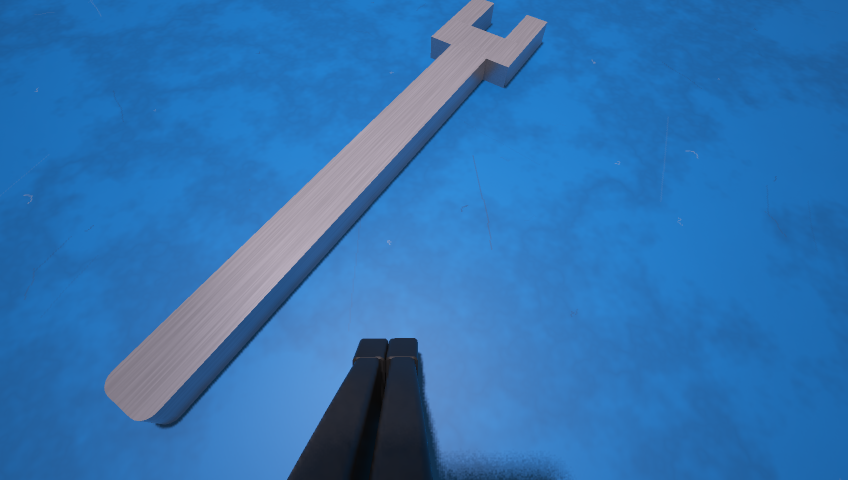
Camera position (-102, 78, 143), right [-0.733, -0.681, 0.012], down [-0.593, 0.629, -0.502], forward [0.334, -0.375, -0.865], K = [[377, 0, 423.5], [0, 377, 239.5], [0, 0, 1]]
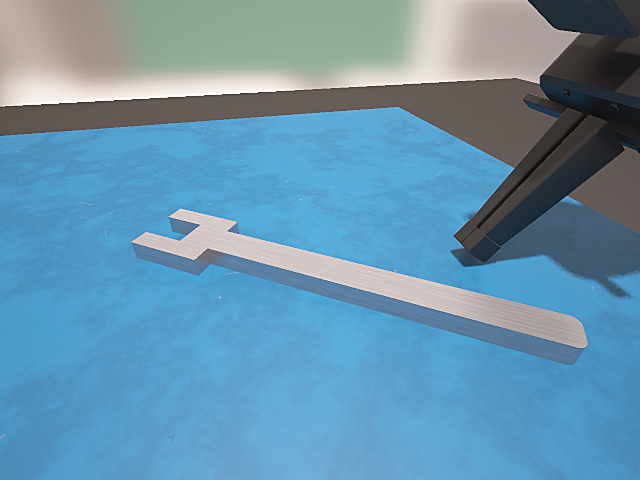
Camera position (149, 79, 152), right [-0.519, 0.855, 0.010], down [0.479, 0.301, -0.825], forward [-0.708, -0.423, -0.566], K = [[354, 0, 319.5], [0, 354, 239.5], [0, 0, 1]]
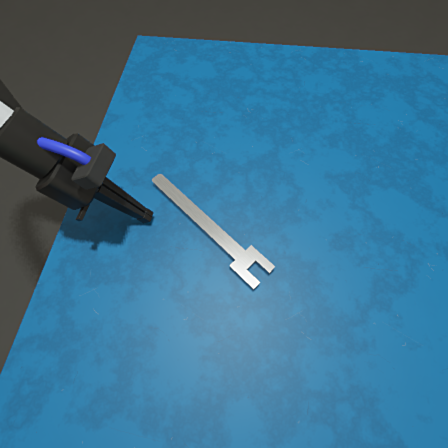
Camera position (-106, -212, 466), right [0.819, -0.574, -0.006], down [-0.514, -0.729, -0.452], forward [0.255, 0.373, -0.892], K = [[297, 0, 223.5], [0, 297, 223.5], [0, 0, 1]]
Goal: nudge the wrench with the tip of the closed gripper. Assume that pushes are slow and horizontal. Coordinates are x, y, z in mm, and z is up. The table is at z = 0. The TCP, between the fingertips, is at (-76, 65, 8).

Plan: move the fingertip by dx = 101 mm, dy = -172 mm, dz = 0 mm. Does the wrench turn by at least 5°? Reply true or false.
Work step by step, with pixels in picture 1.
The push goes from (389, 366) to (474, 35).
In picture 1, it goes mostly up.
The center of mass is at (395, 136).
The push's line passes right of the center of mass.
Pushing up, right of the center of mass, turns it counterclockwise.
Answer: true

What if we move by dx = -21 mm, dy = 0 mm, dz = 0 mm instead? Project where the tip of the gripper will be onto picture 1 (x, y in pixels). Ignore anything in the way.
(434, 412)
